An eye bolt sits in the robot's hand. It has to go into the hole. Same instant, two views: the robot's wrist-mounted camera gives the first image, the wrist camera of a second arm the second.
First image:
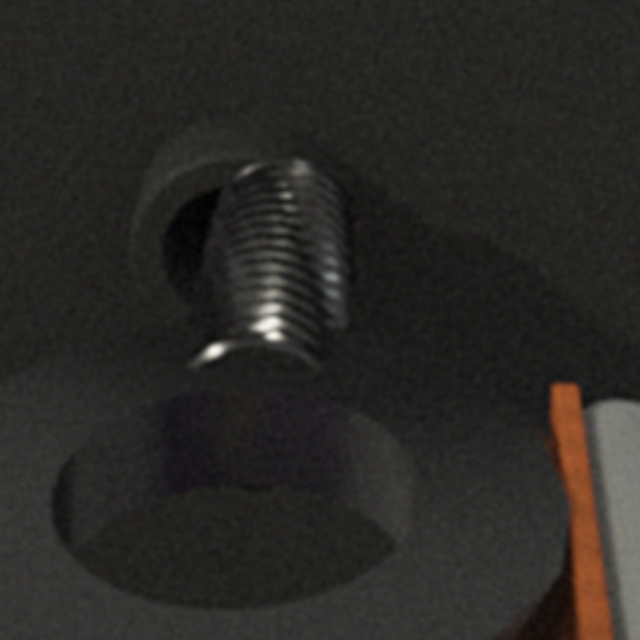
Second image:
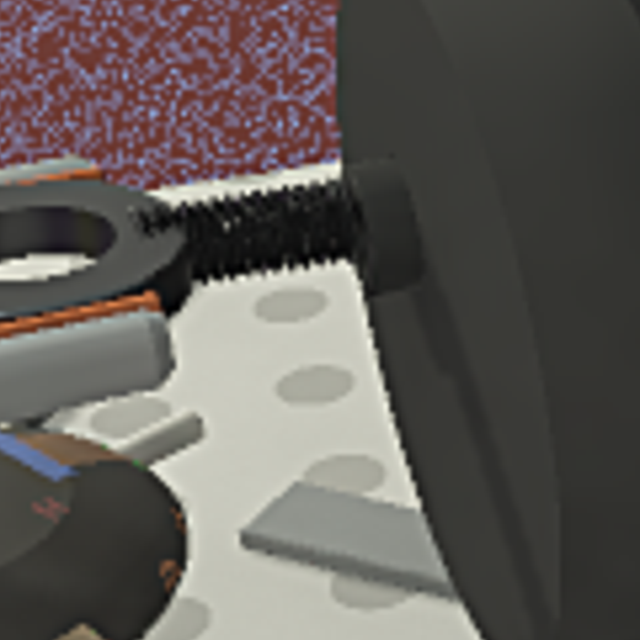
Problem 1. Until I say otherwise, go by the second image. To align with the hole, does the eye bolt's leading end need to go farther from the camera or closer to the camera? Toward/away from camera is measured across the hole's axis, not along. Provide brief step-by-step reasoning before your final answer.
The second image: tip at (346, 220), hole at (355, 232)
The first image: tip at (286, 222), hole at (239, 253)
Let g be the gap along the axis, d the offset away from the second image's camera, and s the offset downward in the second image
s ≈ -1.5 mm
In the second image it looks 0.6 mm out along the axis: 0.98 g + 0.18 d = 0.6
In the first image it looks 2.8 mm across the axis (right is positive): -0.83 d + 0.55 s = 2.8
Solving: g = 1.4 mm, d = -4.4 mm
Final answer: Farther

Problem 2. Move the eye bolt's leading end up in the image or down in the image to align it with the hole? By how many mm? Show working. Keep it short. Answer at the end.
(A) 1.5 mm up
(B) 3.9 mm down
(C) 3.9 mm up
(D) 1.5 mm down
Tip at (346, 220), hole at (355, 232)
Gap along the axis ≈ 1.4 mm
Pushed straight in, it lands at (359, 217)
Its miss has a component of 13.8 px up in the image
Scale that way ≈ 8.96 px/mm
Offset = 13.8 / 8.96 = 1.5 mm
Final answer: D

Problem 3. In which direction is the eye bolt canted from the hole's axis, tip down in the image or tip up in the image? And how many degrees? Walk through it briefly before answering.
Tip at (346, 220)
30 mm back along its center line: (71, 261)
If it were straight, that would be at (73, 275)
The difference has a component of 13.6 px up in the image
At about 9.39 px/mm, that's 13.6 / 9.39 = 1.4 mm
Its tail end leans asin(1.4 / 30) = 3° that way, so its tip points down in the image
Final answer: Down, 3 degrees
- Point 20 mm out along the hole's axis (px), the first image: (211, 435)
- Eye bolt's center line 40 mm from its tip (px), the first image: (224, 621)
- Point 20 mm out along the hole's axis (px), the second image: (178, 268)
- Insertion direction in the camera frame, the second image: [0.93, -0.23, 0.29]
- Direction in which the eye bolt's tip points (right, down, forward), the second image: [0.94, -0.18, 0.30]
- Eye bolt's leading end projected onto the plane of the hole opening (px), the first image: (288, 211)

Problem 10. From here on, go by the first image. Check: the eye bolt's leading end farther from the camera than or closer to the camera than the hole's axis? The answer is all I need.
Closer

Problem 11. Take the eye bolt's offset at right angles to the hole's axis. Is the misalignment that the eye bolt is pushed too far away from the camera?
No

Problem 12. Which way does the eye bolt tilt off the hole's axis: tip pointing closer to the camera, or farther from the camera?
Farther

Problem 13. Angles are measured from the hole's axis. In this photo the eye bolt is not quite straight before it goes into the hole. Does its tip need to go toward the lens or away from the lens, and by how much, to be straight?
Toward the lens, 3°

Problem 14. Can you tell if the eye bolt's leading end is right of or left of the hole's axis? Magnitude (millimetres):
Right, 2.9 mm

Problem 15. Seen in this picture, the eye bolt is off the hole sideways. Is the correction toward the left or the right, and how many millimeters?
Toward the left, 2.9 mm
